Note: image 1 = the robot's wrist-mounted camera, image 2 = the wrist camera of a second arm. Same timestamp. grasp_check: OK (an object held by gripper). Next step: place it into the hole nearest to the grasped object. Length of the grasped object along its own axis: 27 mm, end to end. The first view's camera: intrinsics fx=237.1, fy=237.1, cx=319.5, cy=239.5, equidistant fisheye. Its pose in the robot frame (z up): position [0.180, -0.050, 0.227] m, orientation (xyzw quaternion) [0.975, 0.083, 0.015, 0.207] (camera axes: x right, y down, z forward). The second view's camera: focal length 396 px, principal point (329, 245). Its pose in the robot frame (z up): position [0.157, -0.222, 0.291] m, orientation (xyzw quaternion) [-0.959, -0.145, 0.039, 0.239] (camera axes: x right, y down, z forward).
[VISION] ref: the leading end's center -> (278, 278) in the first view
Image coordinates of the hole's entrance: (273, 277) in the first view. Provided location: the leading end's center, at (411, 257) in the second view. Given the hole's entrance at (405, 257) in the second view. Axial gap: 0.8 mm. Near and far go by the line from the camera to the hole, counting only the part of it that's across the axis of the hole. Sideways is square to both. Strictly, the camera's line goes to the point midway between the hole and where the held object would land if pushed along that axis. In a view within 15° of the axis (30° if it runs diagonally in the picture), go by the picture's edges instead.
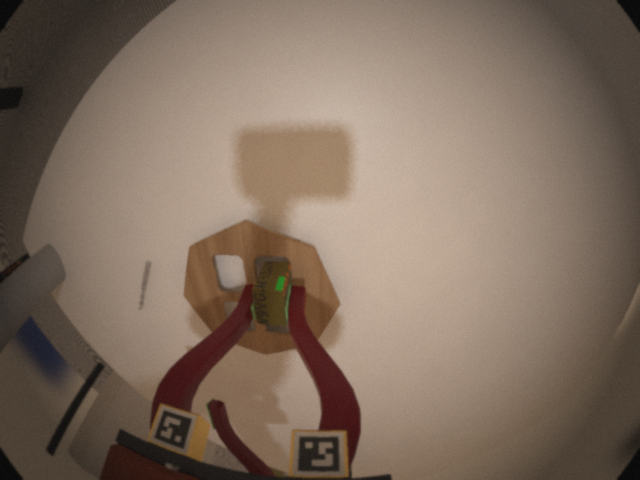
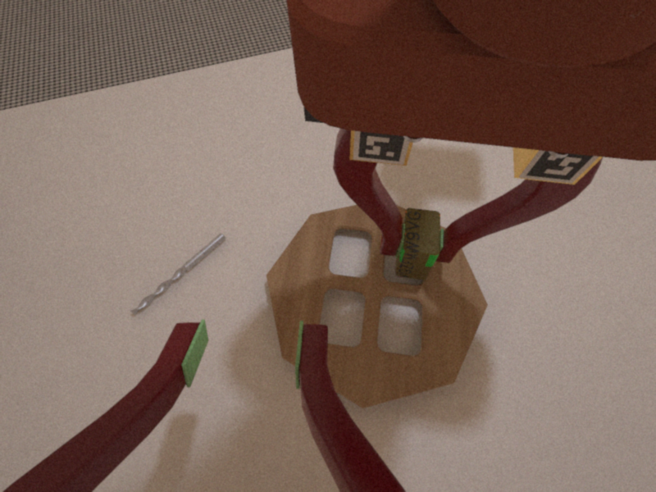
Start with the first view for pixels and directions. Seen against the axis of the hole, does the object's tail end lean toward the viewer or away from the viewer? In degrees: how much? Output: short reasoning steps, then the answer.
Leading end at (278, 278)
20 mm back along its center line: (271, 300)
If it were straight, that would be at (272, 300)
The difference has a component of 0.1 px away from the viewer
At about 1.5 px/mm, that's 0.1 / 1.5 = 0.1 mm
Its tail end leans asin(0.1 / 20) = 0° that way
Final answer: 0 degrees
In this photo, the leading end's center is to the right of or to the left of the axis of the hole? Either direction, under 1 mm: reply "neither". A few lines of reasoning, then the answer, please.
Leading end at (278, 278), hole at (273, 277)
Gap along the axis ≈ 0.8 mm
Pushed straight in, it lands at (278, 277)
Its miss has a component of 5.3 px to the right
Scale that way ≈ 1.73 px/mm
Offset = 5.3 / 1.73 = 3.1 mm
Final answer: right
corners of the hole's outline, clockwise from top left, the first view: (253, 256), (288, 257), (291, 296), (259, 295)
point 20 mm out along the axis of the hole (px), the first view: (266, 298)
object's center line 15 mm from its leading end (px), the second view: (417, 243)
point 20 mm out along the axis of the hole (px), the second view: (412, 238)
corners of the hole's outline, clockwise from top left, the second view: (387, 232), (425, 237), (424, 285), (383, 279)
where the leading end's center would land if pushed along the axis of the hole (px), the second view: (411, 258)
